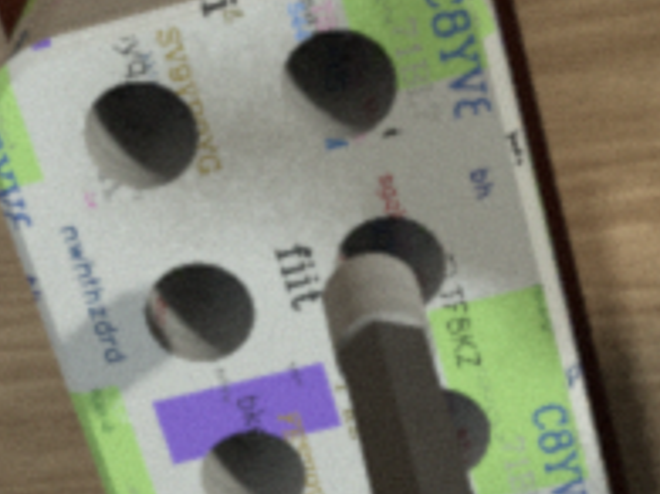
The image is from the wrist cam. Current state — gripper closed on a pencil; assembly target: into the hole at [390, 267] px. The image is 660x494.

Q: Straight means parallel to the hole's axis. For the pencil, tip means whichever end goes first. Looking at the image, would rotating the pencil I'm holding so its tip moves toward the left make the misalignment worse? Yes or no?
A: Yes
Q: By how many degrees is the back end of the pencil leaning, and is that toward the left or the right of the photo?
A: 7°, toward the right.
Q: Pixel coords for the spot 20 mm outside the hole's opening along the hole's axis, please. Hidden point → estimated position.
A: (393, 344)
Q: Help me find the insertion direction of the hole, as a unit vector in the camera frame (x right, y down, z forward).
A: [0.02, -0.45, 0.89]
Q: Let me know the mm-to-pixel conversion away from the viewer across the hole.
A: 7.8
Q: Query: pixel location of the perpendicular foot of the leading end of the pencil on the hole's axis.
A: (394, 361)
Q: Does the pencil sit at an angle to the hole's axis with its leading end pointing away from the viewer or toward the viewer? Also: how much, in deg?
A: 6° toward
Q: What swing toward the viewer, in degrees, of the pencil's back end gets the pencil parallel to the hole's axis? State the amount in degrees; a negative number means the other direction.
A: 6
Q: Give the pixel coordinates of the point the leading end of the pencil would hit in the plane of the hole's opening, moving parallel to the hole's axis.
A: (366, 201)
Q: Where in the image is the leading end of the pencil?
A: (368, 290)
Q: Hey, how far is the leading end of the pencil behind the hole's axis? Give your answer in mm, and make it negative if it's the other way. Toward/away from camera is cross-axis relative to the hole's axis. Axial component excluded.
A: -8.4
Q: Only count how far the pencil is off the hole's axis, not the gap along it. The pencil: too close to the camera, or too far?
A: Too close
